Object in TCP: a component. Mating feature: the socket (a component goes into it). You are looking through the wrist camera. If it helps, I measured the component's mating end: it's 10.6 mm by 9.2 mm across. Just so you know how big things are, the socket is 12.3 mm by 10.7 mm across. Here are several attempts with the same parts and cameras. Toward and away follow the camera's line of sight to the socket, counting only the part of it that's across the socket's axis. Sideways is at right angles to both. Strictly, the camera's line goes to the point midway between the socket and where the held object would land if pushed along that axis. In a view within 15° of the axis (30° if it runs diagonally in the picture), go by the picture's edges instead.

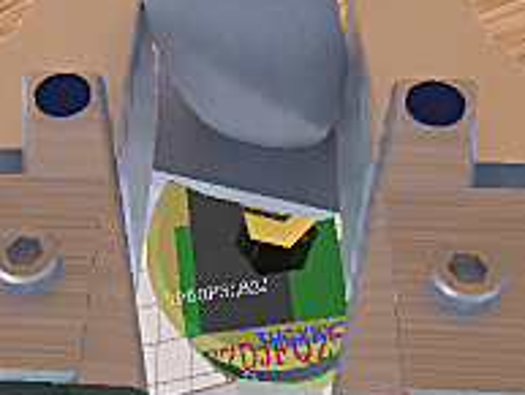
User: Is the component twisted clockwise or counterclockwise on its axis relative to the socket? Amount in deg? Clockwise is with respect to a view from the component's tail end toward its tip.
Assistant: clockwise, 22°
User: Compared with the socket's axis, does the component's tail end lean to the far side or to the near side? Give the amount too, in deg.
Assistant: far side, 1°
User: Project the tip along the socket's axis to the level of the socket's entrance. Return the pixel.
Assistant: [285, 234]

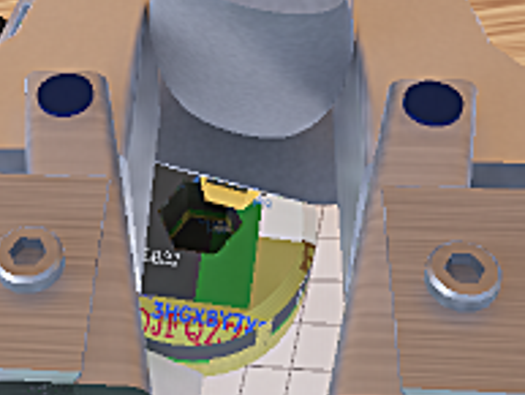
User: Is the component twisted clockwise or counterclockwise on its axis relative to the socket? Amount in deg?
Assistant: clockwise, 7°
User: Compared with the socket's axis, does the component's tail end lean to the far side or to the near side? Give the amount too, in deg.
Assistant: near side, 7°
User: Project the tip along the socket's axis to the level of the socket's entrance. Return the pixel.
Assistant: [232, 200]

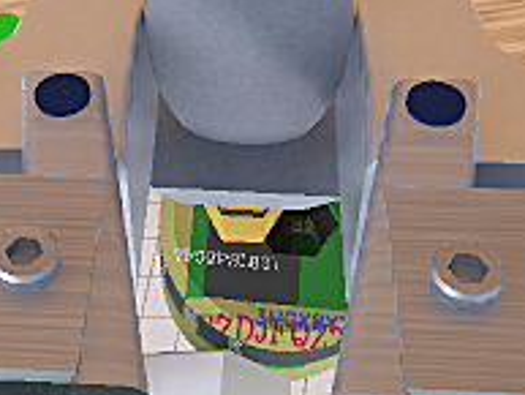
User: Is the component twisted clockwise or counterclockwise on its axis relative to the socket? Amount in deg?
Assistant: counterclockwise, 1°
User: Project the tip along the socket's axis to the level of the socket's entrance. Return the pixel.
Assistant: [240, 229]

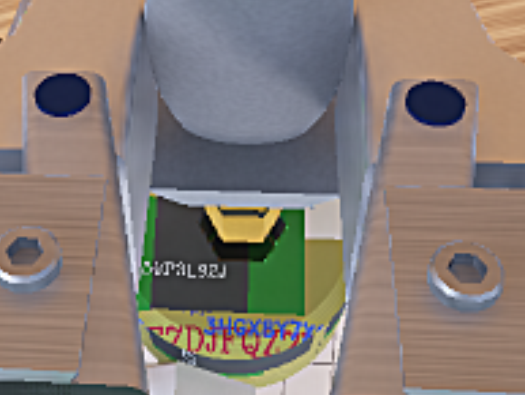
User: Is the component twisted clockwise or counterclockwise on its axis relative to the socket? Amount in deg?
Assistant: 0°
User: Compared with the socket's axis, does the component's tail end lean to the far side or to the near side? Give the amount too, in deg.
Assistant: 0°
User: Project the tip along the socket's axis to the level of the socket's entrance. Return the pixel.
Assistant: [242, 223]

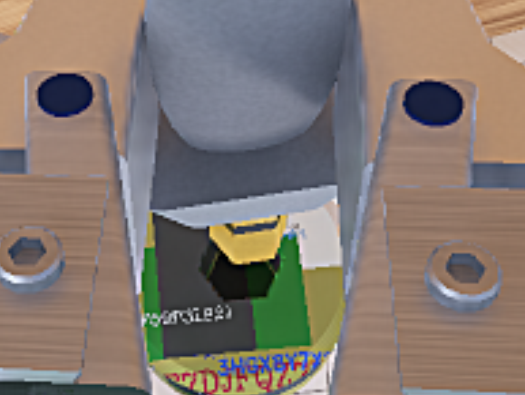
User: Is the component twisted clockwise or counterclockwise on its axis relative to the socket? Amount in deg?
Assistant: counterclockwise, 4°
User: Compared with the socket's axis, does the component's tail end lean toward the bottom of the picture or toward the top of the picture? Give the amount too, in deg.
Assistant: up, 9°
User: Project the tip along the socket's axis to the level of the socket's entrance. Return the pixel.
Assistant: [248, 253]

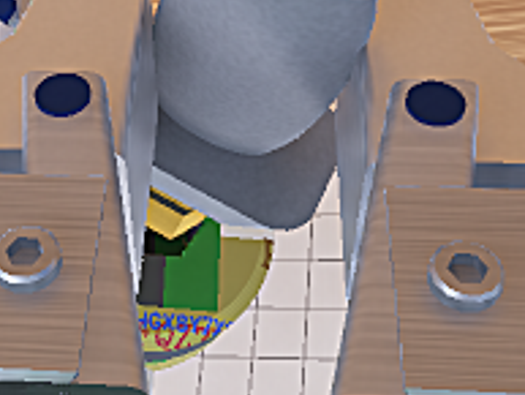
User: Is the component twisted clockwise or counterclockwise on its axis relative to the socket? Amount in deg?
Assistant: clockwise, 24°
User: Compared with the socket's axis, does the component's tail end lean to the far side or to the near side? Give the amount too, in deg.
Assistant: far side, 3°
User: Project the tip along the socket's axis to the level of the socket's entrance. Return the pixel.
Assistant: [160, 219]
